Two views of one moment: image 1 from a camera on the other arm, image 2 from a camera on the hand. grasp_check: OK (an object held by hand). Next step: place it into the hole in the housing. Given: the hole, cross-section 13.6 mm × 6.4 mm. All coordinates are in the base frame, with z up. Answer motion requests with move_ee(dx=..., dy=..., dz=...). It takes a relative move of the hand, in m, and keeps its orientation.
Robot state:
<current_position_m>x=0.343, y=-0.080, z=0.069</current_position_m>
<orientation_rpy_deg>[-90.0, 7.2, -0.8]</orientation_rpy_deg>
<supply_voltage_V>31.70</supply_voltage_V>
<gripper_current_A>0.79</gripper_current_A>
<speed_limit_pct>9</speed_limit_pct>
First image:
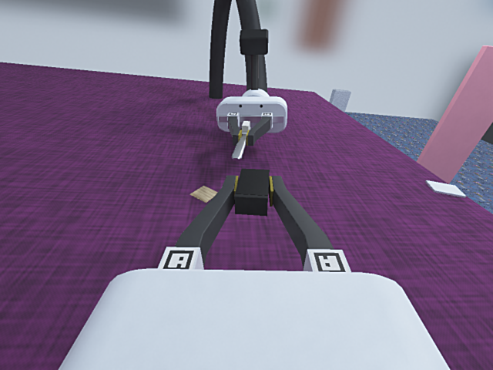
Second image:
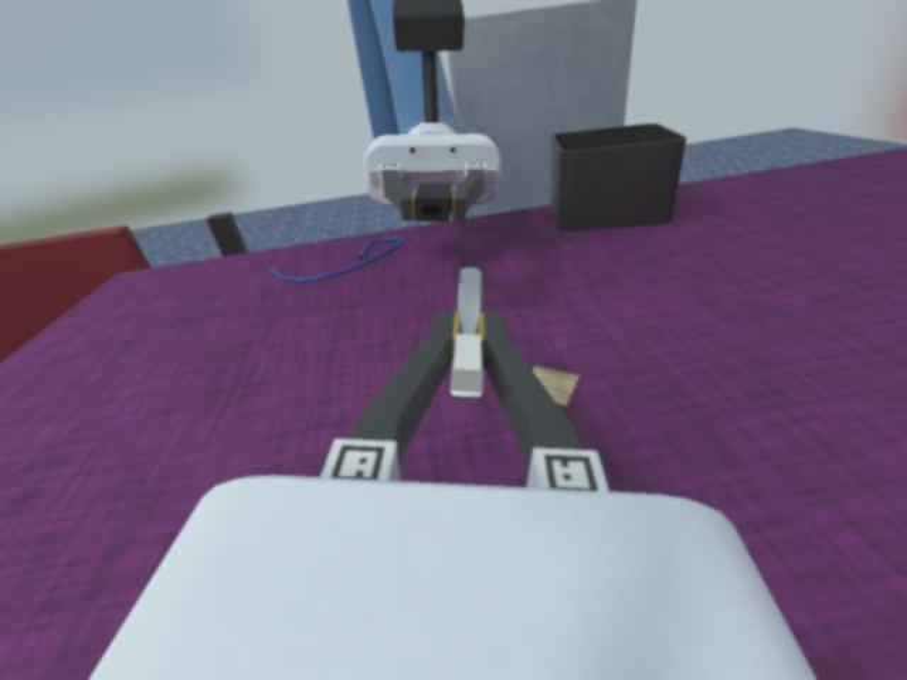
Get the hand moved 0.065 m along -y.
move_ee(dx=0.000, dy=-0.065, dz=0.000)
